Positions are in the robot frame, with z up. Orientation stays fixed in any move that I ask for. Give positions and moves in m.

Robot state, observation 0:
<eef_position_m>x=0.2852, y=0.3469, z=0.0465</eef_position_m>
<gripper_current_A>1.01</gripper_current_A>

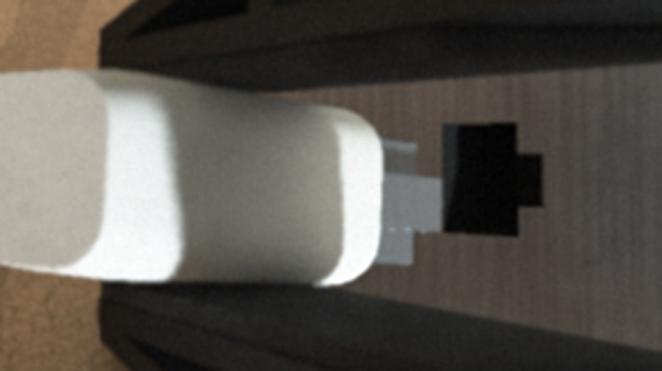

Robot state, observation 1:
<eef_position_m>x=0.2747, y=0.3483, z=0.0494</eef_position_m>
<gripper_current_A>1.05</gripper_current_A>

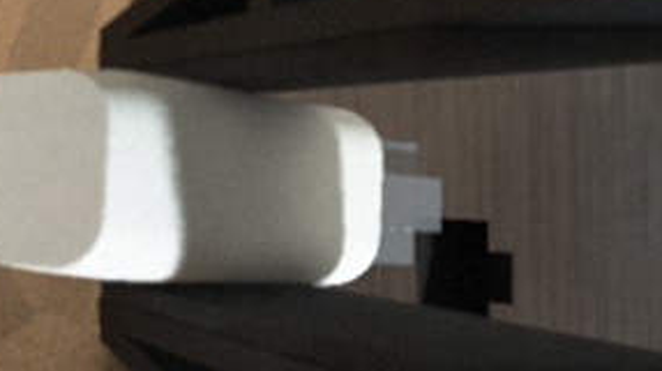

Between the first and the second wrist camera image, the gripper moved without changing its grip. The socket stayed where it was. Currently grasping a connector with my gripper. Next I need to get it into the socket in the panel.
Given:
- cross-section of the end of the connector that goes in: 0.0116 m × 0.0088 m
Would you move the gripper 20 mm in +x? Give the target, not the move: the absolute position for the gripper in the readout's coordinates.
x=0.2947, y=0.3483, z=0.0494
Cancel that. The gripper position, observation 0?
x=0.2852, y=0.3469, z=0.0465
